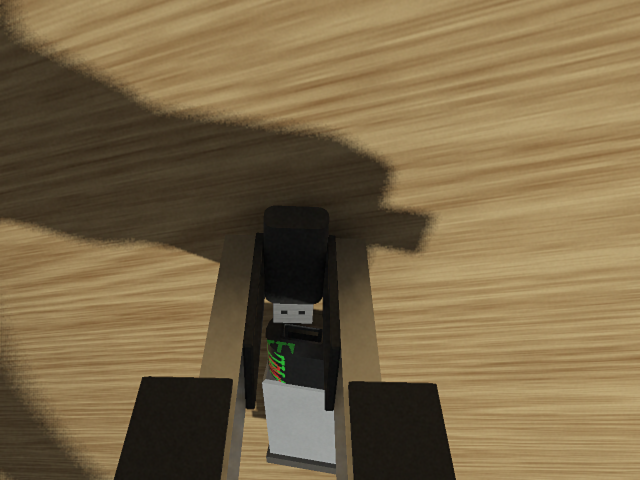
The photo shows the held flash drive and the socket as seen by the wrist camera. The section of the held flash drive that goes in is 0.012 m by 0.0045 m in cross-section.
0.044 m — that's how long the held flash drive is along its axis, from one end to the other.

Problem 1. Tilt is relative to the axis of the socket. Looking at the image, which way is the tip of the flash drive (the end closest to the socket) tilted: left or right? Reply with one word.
left
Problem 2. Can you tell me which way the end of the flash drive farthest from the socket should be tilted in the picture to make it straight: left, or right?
Left
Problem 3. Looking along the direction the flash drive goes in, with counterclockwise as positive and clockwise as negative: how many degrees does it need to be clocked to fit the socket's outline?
-9.5°
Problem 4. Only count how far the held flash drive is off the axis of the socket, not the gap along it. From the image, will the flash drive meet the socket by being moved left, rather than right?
No
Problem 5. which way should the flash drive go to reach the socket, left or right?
right
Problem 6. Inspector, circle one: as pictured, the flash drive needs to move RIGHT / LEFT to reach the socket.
Right
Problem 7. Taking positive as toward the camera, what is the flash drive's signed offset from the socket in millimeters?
-1.7 mm
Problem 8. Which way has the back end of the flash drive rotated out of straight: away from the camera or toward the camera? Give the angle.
Away from the camera, 2.1°
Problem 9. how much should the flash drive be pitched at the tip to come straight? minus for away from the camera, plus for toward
-2.1°
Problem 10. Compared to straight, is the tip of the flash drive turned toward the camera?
Yes
